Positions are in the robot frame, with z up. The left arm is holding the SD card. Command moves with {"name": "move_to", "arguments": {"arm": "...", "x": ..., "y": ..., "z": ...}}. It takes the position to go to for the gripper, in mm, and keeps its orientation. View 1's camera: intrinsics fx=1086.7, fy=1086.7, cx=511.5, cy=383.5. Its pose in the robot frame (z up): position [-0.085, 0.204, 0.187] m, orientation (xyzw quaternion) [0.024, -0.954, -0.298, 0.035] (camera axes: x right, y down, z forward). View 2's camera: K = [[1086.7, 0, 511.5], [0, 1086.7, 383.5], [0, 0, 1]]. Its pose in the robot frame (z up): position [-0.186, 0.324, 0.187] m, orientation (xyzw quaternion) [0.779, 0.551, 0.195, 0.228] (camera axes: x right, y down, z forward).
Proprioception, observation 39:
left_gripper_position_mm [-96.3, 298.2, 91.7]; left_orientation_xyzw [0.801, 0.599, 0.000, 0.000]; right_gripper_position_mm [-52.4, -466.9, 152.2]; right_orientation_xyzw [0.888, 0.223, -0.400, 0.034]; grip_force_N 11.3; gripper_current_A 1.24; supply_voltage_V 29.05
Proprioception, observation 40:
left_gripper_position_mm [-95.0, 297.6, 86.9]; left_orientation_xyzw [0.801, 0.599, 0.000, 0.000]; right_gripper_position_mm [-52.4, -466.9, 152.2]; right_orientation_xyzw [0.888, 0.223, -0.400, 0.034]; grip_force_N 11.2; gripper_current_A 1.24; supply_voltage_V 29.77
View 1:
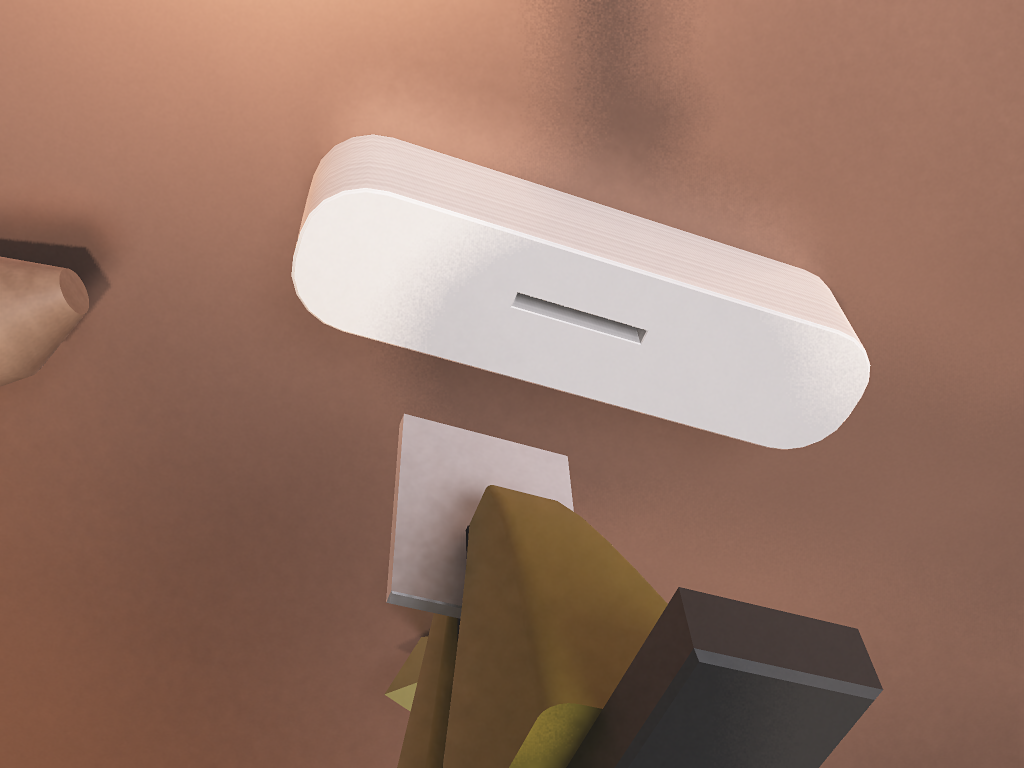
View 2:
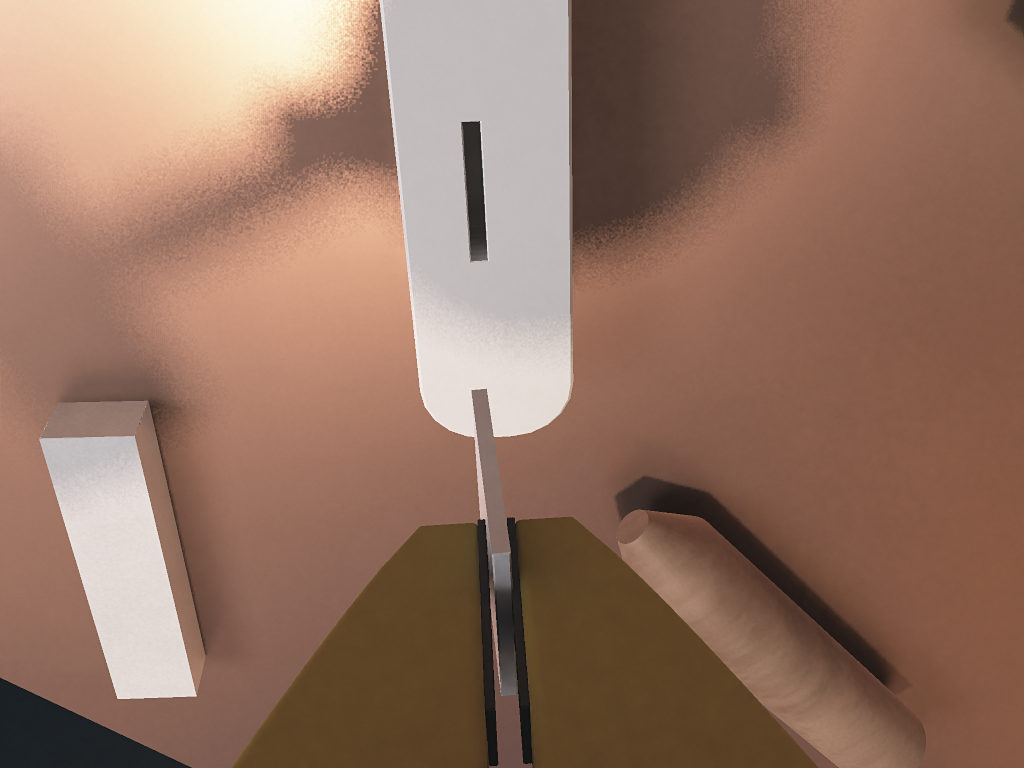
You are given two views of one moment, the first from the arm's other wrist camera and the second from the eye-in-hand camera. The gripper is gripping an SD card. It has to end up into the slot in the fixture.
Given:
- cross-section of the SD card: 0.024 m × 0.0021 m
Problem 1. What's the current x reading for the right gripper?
-52.4 mm

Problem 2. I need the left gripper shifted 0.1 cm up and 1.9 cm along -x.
{"name": "move_to", "arguments": {"arm": "left", "x": -114.0, "y": 297.6, "z": 87.9}}

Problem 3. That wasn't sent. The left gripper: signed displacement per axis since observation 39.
[1.3, -0.6, -4.8]

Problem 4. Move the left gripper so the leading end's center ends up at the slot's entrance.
{"name": "move_to", "arguments": {"arm": "left", "x": -113.7, "y": 304.2, "z": 42.8}}
